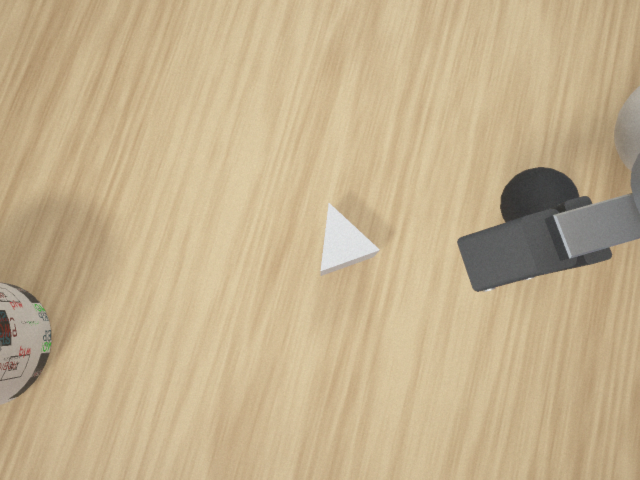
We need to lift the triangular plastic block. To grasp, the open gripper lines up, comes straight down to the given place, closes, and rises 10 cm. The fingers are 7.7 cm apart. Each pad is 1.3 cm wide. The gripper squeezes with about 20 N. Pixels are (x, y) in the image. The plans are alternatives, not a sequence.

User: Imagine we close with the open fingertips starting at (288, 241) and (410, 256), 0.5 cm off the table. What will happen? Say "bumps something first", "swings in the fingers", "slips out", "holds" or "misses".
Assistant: holds

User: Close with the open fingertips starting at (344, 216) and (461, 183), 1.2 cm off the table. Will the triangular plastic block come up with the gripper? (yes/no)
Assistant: no

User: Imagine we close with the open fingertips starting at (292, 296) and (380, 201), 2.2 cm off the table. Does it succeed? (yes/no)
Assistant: yes

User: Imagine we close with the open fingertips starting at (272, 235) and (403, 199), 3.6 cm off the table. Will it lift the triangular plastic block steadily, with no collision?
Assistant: No.

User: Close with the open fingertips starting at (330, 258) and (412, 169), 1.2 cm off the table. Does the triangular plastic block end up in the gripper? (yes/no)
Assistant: no

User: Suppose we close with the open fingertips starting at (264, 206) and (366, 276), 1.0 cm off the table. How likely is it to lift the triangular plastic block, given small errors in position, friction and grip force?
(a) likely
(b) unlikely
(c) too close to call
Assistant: c
